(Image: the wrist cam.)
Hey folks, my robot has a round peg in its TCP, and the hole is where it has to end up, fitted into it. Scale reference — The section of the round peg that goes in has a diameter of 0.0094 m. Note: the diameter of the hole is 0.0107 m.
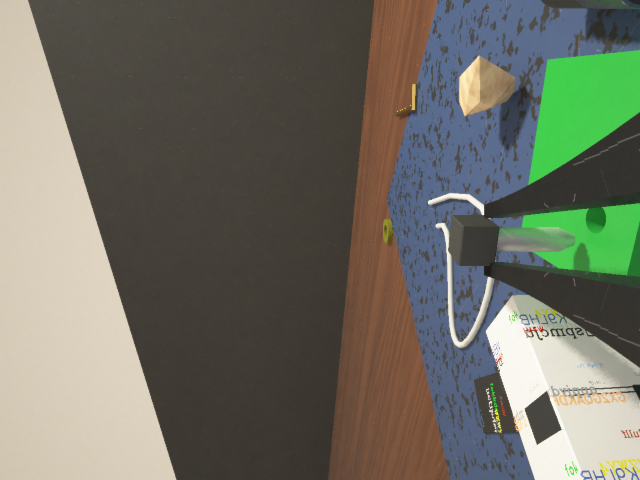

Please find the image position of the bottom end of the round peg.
(572, 239)

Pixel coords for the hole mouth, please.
(595, 218)

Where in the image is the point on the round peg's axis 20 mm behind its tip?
(519, 239)

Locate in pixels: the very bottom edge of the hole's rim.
(595, 233)

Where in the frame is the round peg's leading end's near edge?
(575, 239)

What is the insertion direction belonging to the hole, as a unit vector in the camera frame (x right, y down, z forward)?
[1.00, -0.02, 0.09]

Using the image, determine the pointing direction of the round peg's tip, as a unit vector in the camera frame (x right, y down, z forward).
[1.00, 0.00, 0.00]

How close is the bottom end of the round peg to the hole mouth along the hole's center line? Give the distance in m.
0.0040 m

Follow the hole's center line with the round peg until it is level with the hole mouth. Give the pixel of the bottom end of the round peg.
(582, 239)

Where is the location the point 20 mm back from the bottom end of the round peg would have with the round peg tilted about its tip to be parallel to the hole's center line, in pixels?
(522, 241)

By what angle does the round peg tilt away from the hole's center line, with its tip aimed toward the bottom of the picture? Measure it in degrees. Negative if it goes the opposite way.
1.3

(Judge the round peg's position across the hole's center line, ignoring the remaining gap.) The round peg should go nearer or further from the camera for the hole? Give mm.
Nearer, 7.6 mm.

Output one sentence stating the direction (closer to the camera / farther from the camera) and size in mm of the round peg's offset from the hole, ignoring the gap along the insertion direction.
The round peg is 7.6 mm farther from the camera.

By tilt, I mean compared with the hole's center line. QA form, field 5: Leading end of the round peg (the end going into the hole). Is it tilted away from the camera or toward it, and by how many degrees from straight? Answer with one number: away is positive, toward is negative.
-5.4°

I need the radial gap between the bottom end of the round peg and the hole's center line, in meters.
0.0107
